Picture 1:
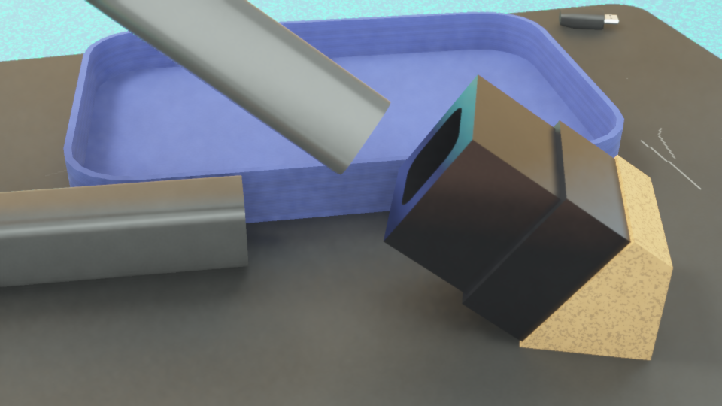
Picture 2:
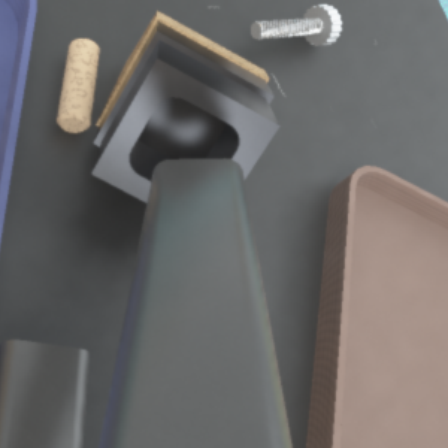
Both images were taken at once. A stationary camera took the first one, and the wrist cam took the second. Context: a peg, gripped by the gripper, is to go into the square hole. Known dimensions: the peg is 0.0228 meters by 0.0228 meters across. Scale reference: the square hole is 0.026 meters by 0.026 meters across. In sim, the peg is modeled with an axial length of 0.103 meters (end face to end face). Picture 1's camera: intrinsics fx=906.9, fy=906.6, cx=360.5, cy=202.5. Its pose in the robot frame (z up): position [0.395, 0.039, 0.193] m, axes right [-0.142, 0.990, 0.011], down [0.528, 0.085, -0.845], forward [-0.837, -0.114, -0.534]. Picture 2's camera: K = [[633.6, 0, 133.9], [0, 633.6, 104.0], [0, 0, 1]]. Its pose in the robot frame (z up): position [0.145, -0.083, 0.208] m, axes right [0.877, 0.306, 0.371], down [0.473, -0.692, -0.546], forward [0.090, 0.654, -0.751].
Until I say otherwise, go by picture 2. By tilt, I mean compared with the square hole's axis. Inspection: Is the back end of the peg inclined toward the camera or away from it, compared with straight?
The back end is inclined 2° toward the camera.
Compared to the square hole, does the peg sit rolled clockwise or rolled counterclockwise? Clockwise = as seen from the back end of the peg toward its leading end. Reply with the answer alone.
Counterclockwise
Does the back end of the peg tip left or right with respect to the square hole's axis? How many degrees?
2° left
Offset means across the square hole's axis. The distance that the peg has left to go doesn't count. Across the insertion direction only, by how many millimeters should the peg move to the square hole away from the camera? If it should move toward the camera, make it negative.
-6.8 mm
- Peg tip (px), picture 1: [361, 138]
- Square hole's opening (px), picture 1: [431, 155]
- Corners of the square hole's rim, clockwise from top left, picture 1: [462, 100], [458, 145], [399, 212], [409, 164]
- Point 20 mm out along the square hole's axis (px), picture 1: [371, 115]
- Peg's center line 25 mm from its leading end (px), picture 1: [283, 83]
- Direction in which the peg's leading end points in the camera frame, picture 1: [0.82, 0.56, 0.15]
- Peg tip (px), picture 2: [198, 201]
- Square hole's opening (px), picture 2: [183, 150]
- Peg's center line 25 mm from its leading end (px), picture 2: [198, 248]
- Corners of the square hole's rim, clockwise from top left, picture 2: [166, 89], [247, 134], [200, 207], [121, 166]
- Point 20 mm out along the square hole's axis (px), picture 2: [185, 178]
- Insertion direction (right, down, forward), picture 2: [0.06, -0.28, 0.96]
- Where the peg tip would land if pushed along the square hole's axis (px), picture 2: [195, 172]
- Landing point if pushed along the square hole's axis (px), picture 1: [421, 177]
